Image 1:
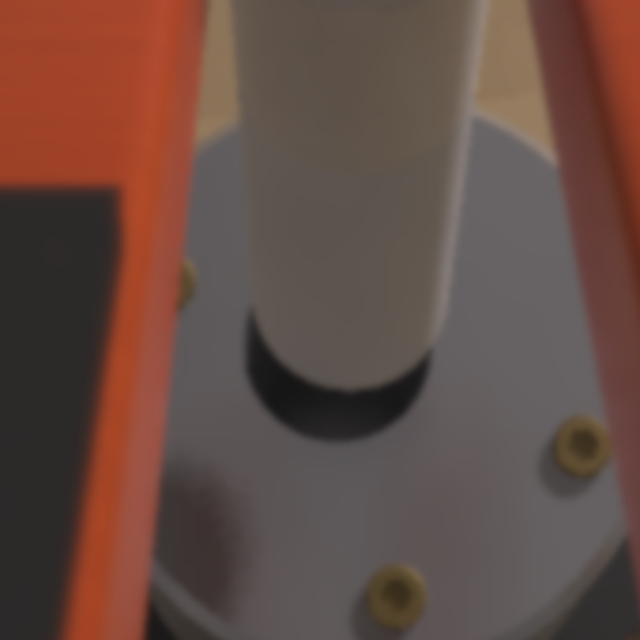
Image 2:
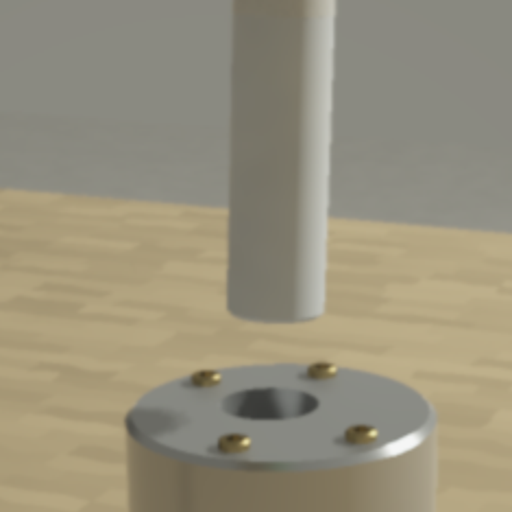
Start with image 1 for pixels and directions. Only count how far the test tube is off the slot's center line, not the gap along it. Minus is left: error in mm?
1.1 mm

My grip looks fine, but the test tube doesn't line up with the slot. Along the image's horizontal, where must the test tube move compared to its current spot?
To the left of it.

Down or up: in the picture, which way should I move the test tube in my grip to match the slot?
down

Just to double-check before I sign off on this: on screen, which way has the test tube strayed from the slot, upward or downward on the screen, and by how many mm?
Upward, 0.8 mm

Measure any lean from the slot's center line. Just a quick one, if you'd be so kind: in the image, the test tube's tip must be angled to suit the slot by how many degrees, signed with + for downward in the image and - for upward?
-5.0°

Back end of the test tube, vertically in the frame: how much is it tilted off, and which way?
5.0°, up
